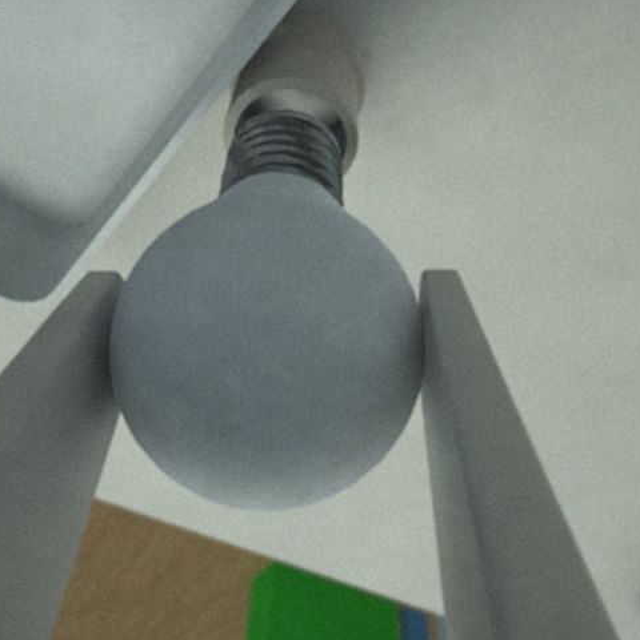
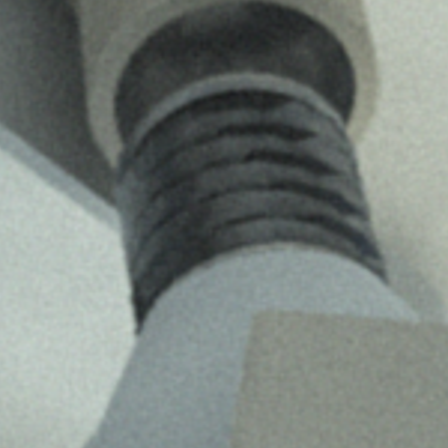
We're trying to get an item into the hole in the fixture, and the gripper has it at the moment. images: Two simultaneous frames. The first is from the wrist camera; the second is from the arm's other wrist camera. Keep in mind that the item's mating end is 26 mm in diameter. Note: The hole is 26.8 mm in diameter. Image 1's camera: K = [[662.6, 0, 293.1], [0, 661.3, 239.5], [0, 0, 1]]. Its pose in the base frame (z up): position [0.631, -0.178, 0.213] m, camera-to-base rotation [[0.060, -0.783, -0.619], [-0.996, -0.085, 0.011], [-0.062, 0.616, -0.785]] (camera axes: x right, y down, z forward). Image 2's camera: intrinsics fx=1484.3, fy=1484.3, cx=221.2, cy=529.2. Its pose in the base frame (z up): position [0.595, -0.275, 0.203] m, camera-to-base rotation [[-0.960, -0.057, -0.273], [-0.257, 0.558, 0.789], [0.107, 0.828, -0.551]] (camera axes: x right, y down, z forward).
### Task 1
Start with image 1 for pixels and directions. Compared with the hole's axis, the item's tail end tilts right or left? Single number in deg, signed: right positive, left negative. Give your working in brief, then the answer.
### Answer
Leading end at (284, 158)
50 mm back along its center line: (270, 318)
If it were straight, that would be at (263, 314)
The difference has a component of 8.1 px right
At about 6.04 px/mm, that's 8.1 / 6.04 = 1.3 mm
Its tail end leans asin(1.3 / 50) = 1° that way, so its leading end points left
Final answer: 1
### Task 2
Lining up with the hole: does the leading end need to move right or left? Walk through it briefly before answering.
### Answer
Leading end at (284, 158), hole at (290, 141)
Gap along the axis ≈ 9.4 mm
Pushed straight in, it lands at (287, 137)
Its miss has a component of 3.0 px left
Scale that way ≈ 4.23 px/mm
Offset = 3.0 / 4.23 = 0.7 mm
Final answer: Right
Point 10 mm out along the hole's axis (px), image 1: (287, 164)
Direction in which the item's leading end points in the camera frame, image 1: [0.04, -0.63, 0.78]
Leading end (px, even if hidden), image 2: (233, 166)
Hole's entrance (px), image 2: (235, 104)
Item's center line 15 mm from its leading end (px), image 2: (253, 267)
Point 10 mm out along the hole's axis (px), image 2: (246, 167)
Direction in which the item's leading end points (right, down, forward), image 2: [-0.13, -0.81, 0.57]
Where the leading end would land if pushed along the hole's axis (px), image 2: (224, 107)
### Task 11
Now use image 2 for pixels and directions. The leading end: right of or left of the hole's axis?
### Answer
Left
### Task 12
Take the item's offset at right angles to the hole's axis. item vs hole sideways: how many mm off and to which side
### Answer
1.3 mm, left
